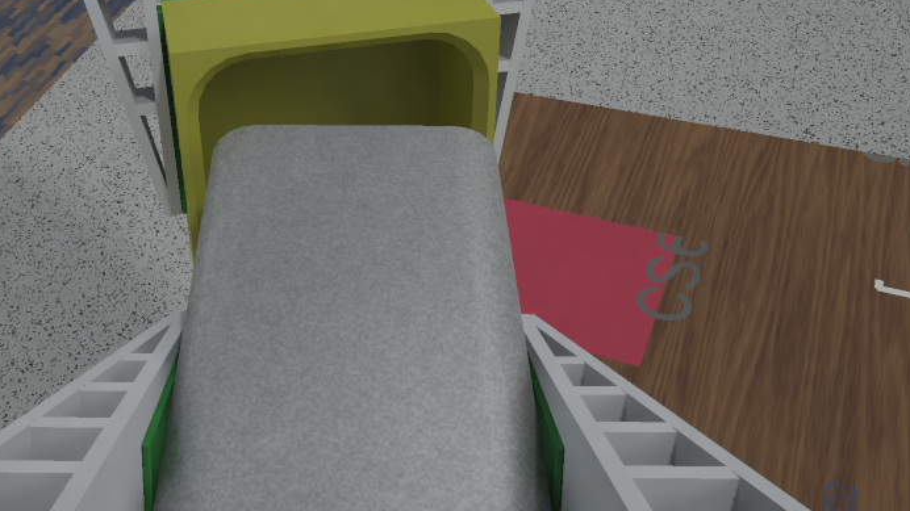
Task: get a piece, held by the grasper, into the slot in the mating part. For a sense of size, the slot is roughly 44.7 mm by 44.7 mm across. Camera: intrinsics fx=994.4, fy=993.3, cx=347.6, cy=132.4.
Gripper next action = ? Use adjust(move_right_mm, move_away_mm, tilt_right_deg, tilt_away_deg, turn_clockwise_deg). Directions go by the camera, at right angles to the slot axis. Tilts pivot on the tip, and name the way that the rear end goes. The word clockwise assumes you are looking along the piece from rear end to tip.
adjust(1.4, -2.9, 16, -7, 0)

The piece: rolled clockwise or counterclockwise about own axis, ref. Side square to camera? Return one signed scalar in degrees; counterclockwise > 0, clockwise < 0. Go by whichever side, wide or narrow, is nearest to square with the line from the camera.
0

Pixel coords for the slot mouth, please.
[344, 178]

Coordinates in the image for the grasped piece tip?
[354, 225]

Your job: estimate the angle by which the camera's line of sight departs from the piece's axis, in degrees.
46°

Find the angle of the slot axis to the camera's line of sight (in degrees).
34°

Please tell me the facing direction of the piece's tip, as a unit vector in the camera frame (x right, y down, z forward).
[0.01, -0.65, 0.76]

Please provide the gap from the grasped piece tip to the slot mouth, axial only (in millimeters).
9 mm

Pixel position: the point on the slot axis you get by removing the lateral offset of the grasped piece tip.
[356, 207]

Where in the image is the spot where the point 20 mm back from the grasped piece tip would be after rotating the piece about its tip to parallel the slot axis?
[386, 303]

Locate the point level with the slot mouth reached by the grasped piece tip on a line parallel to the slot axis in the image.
[341, 195]
